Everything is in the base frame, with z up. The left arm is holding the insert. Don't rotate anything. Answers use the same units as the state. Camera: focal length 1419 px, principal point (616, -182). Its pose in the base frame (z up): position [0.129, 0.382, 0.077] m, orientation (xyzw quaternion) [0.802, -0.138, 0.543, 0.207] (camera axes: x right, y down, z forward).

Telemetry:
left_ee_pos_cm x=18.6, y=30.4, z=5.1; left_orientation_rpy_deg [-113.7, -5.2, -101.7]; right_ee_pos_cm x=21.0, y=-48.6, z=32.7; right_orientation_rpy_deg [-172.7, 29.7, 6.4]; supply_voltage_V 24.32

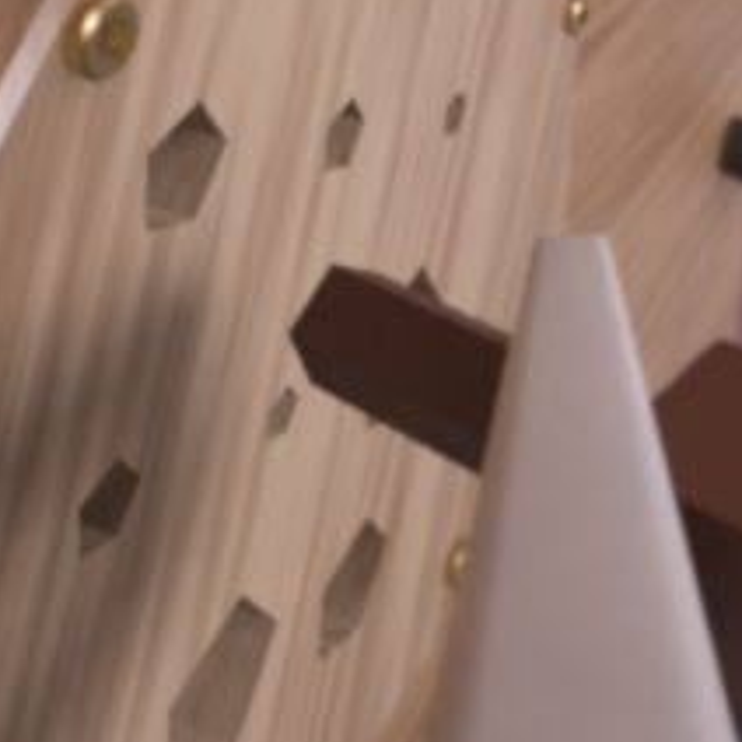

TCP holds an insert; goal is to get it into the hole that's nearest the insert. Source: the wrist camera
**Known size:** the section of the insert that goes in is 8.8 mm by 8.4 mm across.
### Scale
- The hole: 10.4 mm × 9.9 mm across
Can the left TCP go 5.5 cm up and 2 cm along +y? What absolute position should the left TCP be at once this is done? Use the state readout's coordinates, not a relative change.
x=18.6, y=32.4, z=10.6
